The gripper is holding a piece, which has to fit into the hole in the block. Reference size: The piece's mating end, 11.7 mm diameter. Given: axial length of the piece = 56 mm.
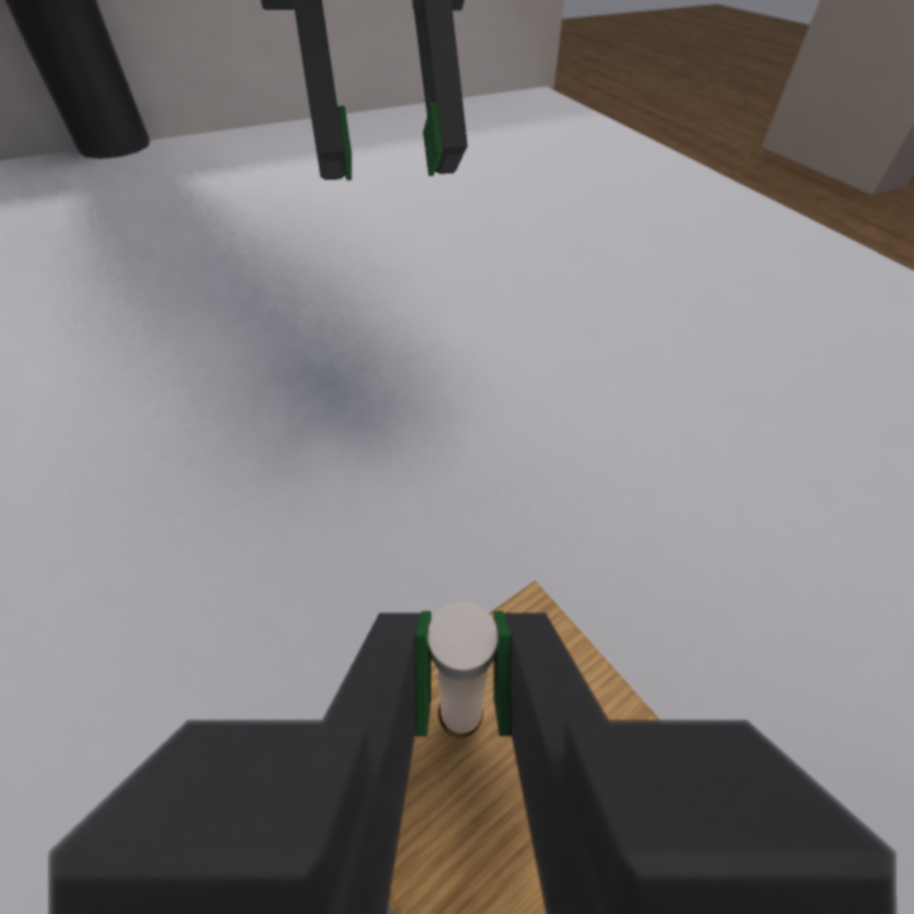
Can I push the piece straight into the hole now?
Yes. It's lined up and straight, so guide it straight in.
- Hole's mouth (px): (460, 712)
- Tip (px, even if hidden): (461, 711)
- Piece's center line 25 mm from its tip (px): (462, 683)
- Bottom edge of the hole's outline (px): (460, 736)
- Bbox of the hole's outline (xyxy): [438, 689, 482, 736]
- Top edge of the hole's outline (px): (460, 689)
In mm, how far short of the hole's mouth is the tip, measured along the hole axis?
Unclear from nearly end-on: roughly 0 to 14 mm. A look from the side would help.
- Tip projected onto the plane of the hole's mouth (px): (461, 713)
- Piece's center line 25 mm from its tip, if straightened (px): (462, 682)
